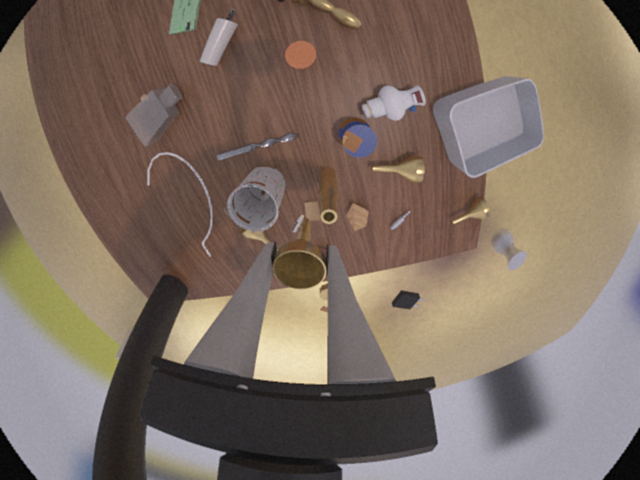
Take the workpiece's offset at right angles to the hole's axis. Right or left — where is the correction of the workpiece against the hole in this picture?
Right

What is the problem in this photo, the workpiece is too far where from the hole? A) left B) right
A
